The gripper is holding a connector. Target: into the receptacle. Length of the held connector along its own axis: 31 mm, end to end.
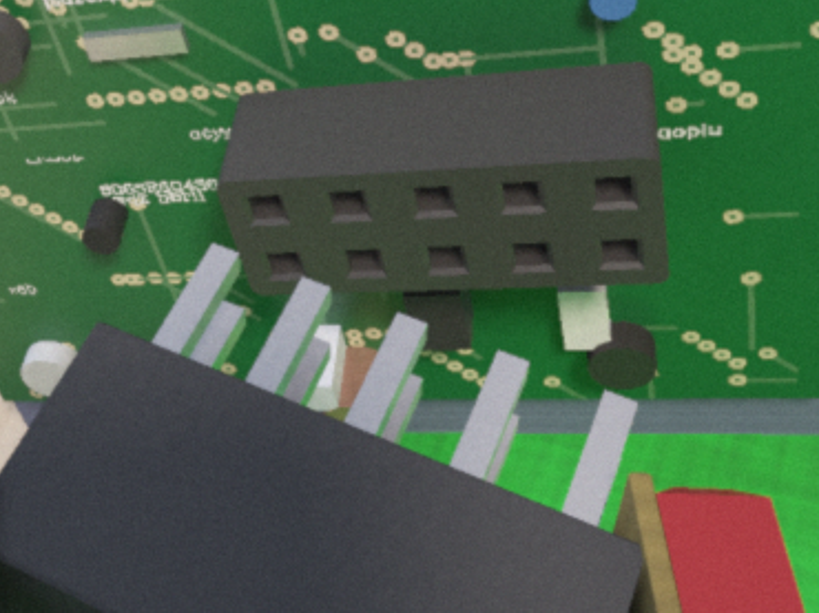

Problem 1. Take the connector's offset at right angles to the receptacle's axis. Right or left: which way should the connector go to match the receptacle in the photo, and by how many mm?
Right, 2 mm

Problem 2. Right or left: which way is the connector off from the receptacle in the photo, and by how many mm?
Left, 2 mm

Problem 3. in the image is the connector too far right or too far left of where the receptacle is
too far left

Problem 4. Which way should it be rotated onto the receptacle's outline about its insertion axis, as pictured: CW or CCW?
CCW

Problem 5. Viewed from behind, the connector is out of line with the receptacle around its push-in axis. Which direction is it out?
Clockwise

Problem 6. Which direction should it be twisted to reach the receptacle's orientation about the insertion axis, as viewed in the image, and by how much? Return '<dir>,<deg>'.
counterclockwise,13

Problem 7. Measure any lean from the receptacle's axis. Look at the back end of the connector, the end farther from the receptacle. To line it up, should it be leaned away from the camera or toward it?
Toward it

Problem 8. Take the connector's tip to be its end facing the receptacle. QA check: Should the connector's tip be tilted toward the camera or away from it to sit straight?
The tip should be tilted 6° away from the camera.

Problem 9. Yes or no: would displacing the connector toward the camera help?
No

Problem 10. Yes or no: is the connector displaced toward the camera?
Yes

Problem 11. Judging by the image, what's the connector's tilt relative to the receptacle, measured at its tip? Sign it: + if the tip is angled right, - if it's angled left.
17°

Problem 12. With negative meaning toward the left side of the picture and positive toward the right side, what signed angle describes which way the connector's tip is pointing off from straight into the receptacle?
+17°

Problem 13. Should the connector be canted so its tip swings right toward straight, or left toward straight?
Left
